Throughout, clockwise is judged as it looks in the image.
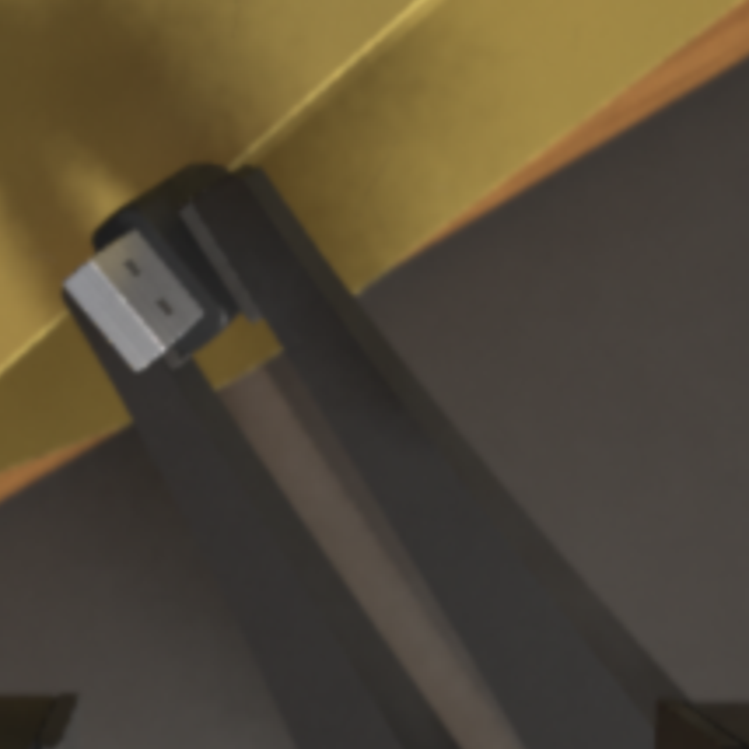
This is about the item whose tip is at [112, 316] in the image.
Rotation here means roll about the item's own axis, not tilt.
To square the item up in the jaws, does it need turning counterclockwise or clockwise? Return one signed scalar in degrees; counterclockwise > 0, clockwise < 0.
-7.4
